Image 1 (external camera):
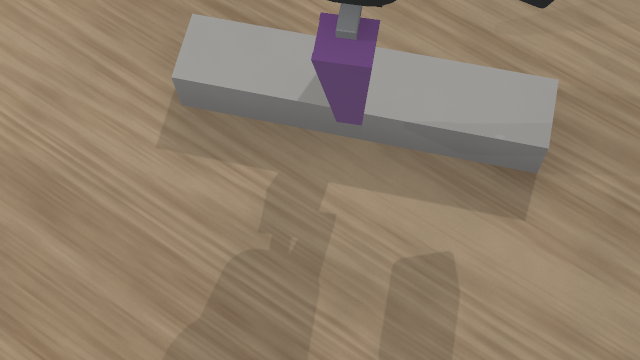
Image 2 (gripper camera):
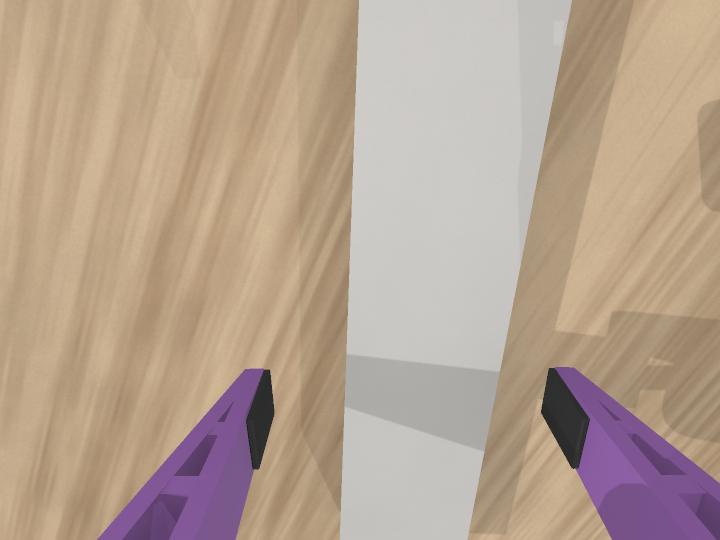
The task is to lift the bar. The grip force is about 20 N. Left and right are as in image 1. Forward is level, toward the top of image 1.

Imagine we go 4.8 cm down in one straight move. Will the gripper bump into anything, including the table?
Yes
